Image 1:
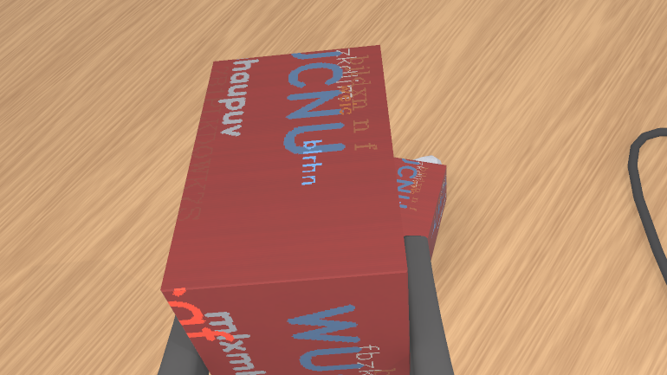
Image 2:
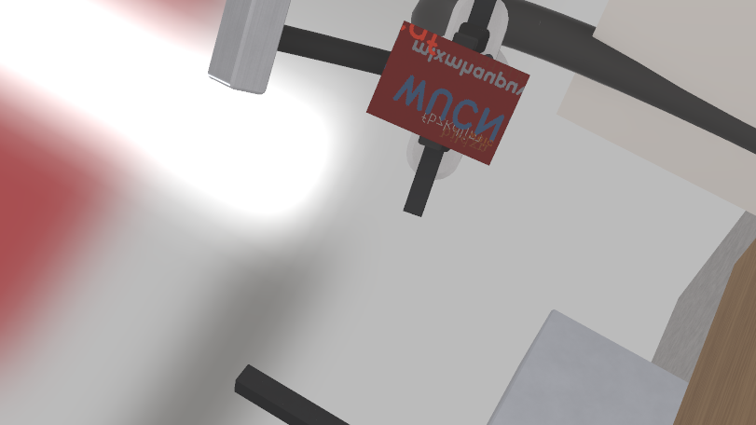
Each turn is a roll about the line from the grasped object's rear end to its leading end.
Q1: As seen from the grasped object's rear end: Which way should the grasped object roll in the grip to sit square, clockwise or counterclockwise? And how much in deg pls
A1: Clockwise, 5 degrees

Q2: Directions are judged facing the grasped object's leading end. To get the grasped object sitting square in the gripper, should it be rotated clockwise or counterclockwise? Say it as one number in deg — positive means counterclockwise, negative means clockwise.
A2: 5

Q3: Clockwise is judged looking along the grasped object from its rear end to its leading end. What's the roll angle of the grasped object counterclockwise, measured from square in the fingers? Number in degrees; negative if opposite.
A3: 5

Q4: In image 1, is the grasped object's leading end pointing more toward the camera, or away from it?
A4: Away

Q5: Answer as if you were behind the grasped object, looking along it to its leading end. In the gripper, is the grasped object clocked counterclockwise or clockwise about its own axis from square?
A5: Counterclockwise
